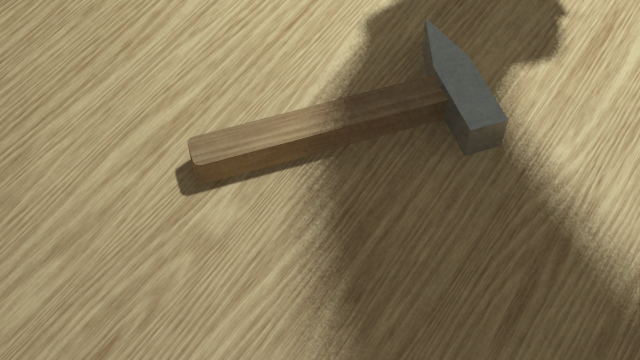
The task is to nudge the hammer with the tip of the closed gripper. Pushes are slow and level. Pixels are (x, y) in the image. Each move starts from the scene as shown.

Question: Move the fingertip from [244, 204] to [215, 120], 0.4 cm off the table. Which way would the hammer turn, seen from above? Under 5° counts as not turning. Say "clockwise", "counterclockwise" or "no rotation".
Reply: clockwise

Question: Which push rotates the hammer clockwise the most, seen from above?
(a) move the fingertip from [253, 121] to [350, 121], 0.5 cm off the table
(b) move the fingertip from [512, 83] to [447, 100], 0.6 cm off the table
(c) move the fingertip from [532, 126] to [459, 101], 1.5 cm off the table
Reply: (c)

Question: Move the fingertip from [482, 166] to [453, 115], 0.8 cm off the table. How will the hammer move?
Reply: It slides along with almost no turn.
